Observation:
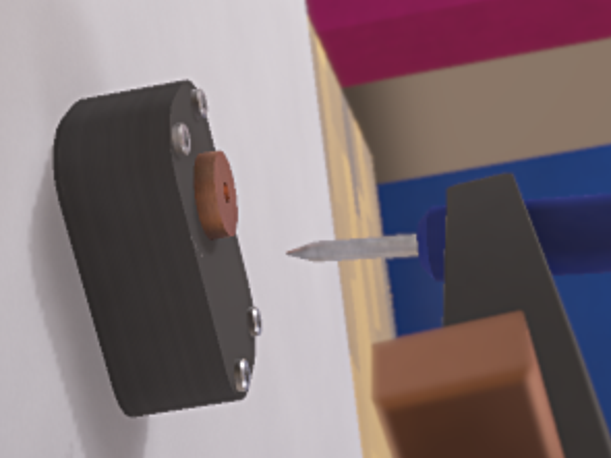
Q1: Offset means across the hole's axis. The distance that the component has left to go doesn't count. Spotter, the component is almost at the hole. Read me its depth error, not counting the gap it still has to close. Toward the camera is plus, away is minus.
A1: +2 mm

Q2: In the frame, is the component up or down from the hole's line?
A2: It's down from the line in the frame.

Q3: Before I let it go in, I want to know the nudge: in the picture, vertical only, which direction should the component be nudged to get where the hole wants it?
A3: Up

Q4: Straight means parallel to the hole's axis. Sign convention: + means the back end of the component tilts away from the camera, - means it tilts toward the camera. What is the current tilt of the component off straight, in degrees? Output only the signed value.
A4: -9

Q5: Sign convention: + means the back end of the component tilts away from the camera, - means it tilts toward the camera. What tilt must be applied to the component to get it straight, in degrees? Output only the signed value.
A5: +9

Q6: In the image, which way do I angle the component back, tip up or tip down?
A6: Tip down
